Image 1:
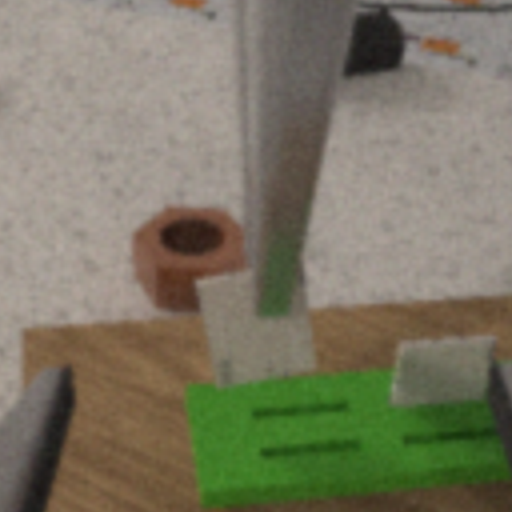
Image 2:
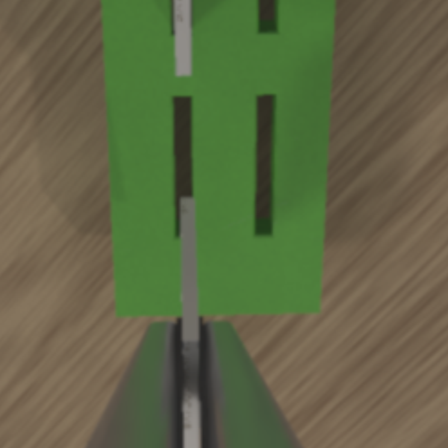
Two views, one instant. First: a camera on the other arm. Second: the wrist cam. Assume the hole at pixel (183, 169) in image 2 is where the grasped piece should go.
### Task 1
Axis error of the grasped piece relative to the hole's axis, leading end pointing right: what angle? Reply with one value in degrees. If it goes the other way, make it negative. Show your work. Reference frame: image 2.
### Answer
Leading end at (188, 259)
30 mm back along its center line: (191, 396)
If it were straight, that would be at (192, 368)
The difference has a component of 2.8 px left
At about 7.39 px/mm, that's 2.8 / 7.39 = 0.4 mm
Its tail end leans asin(0.4 / 30) = 1° that way, so its leading end points right
Answer: +1

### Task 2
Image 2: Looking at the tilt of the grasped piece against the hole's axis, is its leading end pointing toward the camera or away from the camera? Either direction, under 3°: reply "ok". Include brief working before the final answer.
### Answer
If it were straight, the grasped piece would be seen about 29° from end-on
It's seen about 38° from end-on
Its tail end leans 38 - 29 = 9° away from the camera, so its leading end points toward the camera
Answer: Toward

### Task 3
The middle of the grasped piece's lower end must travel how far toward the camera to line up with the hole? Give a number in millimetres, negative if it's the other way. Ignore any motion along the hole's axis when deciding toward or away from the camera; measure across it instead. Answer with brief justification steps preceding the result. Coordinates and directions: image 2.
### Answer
Image 2: leading end at (188, 259), hole at (183, 169)
Image 1: leading end at (265, 376), hole at (302, 409)
Let g be the gap along the axis, d the offset away from image 2's camera, and s the offset to the right in image 2
s ≈ 0.1 mm
In image 2 it looks 14.2 mm out along the axis: 0.42 g + 0.91 d = 14.2
In image 1 it looks 6.9 mm out along the axis: 0.71 g - 0.2 d - 0.67 s = 6.9
Solving: g = 12.6 mm, d = 9.8 mm
Answer: +9.8
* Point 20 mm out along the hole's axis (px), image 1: (307, 349)
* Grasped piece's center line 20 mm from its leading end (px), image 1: (256, 313)
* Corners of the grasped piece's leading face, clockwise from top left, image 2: (180, 197), (194, 196), (195, 317), (182, 317)
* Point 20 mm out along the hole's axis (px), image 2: (185, 226)
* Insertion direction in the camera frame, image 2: [0.00, -0.47, 0.88]
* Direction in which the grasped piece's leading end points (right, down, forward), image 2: [0.00, -0.61, 0.79]
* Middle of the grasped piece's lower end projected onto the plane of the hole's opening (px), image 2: (186, 223)
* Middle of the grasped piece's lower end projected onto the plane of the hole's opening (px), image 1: (263, 413)

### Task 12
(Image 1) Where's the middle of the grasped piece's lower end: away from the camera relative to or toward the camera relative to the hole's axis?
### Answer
Toward

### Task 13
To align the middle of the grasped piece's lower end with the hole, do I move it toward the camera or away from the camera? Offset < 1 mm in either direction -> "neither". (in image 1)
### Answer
Away
